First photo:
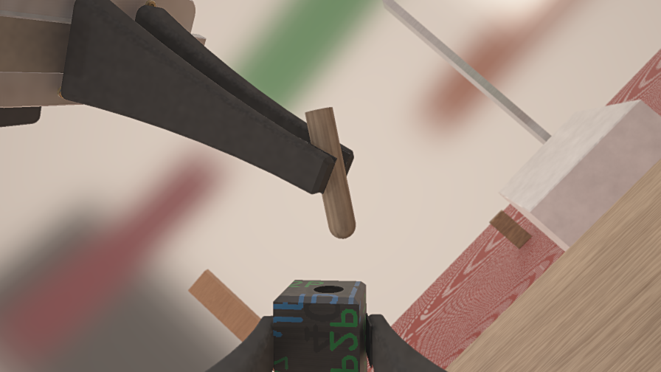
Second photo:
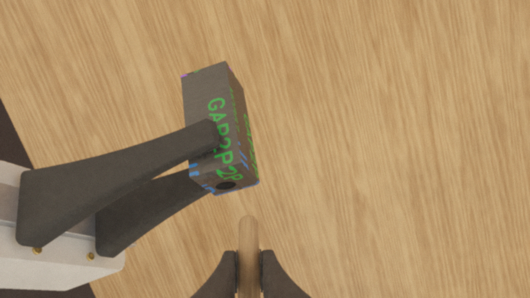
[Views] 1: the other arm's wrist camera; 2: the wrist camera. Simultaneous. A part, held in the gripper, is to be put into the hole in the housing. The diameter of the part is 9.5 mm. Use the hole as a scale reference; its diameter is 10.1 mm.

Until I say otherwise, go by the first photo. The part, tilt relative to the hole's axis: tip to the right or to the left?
right
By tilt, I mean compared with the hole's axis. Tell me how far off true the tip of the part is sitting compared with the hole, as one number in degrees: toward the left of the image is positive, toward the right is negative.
-11°
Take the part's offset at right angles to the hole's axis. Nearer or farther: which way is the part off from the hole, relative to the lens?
Farther
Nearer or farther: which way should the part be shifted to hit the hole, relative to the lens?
Nearer
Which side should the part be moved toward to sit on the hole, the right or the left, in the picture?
left
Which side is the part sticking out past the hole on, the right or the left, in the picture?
right
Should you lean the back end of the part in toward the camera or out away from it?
away
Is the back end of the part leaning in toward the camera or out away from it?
toward
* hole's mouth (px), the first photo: (328, 289)
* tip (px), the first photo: (344, 238)
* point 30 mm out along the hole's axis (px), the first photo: (327, 198)
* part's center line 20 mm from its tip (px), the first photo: (333, 181)
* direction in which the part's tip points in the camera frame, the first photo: [0.20, 0.98, 0.10]
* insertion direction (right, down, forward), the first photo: [0.02, 1.00, 0.04]
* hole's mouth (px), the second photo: (225, 185)
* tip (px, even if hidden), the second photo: (248, 216)
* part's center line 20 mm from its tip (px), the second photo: (248, 257)
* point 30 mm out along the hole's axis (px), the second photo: (234, 247)
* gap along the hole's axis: 16.0 mm
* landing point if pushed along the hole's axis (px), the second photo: (243, 184)
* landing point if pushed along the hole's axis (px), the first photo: (345, 284)
